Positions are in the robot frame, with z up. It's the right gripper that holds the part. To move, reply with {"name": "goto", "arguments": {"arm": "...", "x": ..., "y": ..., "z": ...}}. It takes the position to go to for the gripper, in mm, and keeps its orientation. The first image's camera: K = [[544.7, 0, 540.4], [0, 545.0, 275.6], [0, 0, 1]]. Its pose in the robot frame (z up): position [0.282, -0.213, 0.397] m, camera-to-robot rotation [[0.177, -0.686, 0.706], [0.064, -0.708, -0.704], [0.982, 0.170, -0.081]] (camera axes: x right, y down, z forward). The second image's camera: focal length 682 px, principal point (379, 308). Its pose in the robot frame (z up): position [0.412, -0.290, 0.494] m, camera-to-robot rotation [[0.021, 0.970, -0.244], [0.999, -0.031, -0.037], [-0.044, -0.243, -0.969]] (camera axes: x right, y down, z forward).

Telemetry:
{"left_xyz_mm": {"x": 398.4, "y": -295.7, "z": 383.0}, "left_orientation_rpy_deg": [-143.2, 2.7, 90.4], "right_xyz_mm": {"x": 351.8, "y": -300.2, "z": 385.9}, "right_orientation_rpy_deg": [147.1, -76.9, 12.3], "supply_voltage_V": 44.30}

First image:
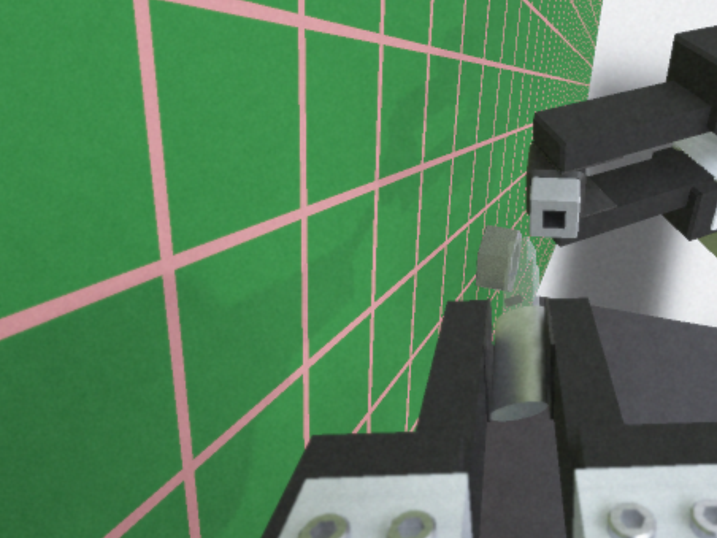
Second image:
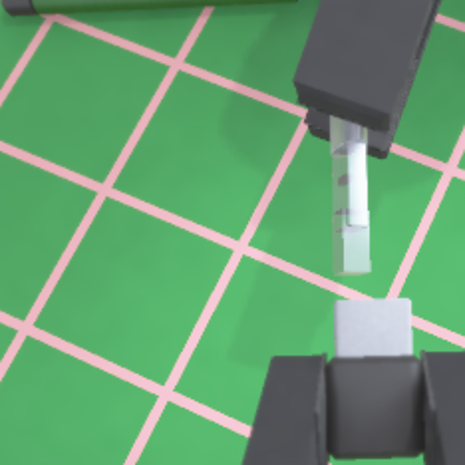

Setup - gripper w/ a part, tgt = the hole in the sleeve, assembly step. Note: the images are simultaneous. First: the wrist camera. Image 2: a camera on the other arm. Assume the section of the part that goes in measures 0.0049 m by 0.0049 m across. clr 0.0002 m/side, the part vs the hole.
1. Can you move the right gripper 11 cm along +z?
{"name": "goto", "arguments": {"arm": "right", "x": 351.8, "y": -300.2, "z": 495.9}}
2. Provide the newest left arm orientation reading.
[-143.2, 2.7, 90.4]
